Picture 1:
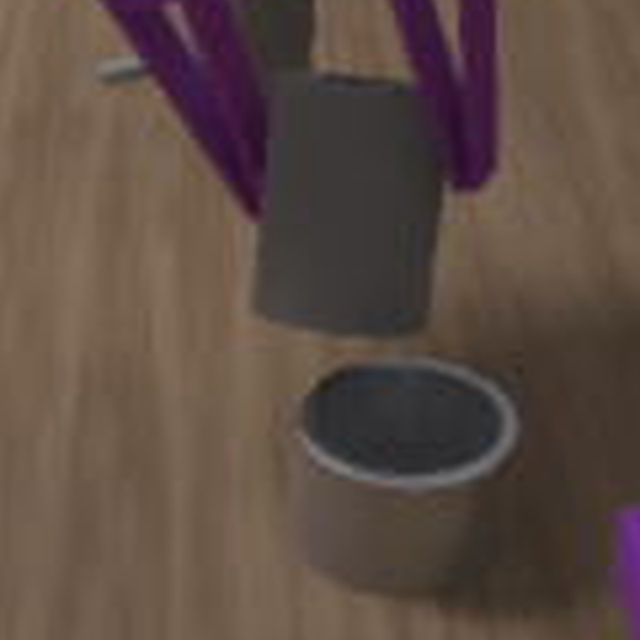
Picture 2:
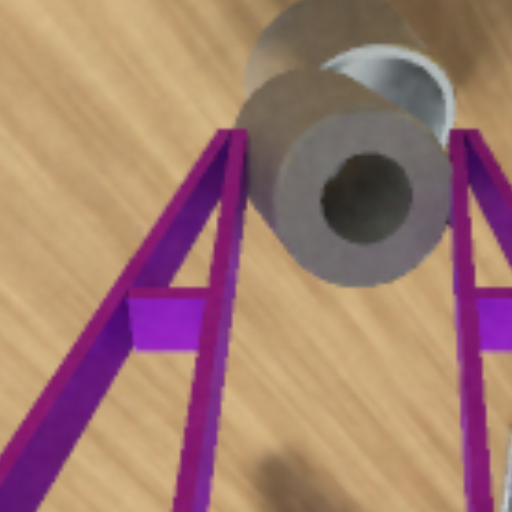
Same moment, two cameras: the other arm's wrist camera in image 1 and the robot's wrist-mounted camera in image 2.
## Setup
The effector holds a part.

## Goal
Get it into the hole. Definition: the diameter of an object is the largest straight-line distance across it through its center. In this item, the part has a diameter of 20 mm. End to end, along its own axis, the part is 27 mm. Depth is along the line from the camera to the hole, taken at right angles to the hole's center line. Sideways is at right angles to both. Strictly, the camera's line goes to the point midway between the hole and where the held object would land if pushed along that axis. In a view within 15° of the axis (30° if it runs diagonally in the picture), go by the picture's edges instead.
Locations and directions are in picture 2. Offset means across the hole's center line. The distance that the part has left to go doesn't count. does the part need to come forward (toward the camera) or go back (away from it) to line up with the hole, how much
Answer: back, 8.8 mm
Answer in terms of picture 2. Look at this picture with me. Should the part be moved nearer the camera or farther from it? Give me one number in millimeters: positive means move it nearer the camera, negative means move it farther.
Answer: -8.8 mm
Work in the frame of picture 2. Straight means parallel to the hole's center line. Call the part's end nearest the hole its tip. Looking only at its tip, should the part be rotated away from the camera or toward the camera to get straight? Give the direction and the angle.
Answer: Toward the camera, 20.6°
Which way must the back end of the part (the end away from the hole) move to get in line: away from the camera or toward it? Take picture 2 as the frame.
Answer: Away from the camera
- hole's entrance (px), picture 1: [407, 417]
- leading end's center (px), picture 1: [338, 318]
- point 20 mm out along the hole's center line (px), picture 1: [417, 261]
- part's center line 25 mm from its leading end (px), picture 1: [363, 98]
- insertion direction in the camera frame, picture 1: [0.00, 0.79, 0.61]
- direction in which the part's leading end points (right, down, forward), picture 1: [-0.10, 0.95, 0.29]
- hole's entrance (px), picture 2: [370, 129]
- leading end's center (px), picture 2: [310, 147]
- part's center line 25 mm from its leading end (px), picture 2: [362, 194]
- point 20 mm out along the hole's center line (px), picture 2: [427, 214]
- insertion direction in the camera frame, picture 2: [-0.36, -0.52, 0.78]
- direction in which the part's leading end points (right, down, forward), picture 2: [-0.27, -0.20, 0.94]
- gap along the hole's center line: 7.6 mm
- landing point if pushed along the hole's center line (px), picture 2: [291, 115]
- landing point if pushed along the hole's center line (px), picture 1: [336, 374]
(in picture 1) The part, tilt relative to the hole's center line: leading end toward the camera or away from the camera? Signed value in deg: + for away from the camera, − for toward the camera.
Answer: -21.0
